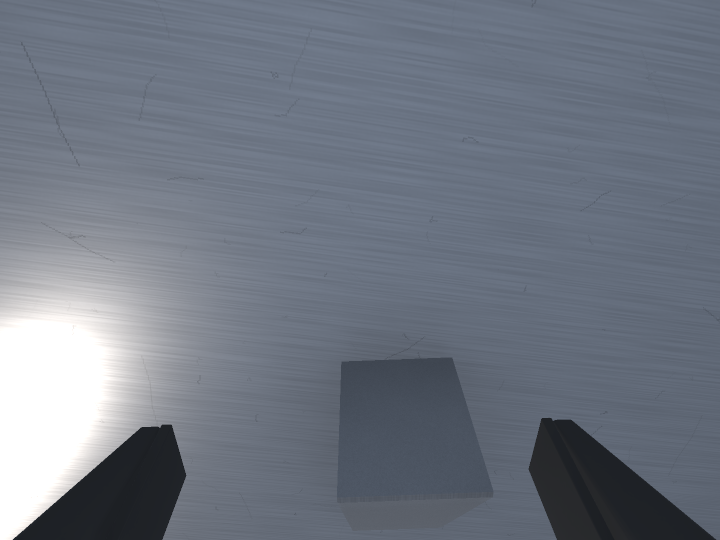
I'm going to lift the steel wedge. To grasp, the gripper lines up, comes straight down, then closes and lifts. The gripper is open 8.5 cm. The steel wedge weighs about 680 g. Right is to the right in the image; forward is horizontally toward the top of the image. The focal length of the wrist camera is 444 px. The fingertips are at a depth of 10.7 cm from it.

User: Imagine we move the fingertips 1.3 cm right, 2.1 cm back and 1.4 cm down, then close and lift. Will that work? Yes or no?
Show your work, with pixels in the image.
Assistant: Open fingertips: (254, 459) and (547, 454)
Their height above the table: 2.9 cm
Way in: clear.
The fingers overlap it by 2.0 cm from their tips.
Width at the pads: 3.7 cm
Once gripped, the pads press on it head-on.
Weight: about 680 g
Center of mass: (400, 465), 1.9 cm horizontally from the middle of where it's gripped
The pads can hold that.
Answer: Yes

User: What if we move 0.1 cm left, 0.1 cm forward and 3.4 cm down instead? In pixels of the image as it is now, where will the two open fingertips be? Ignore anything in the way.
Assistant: (216, 355) and (492, 351)

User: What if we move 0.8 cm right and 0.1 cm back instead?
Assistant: (216, 452) and (567, 446)

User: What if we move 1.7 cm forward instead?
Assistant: (165, 397) and (547, 391)

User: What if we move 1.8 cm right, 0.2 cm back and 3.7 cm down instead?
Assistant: (279, 356) and (548, 351)
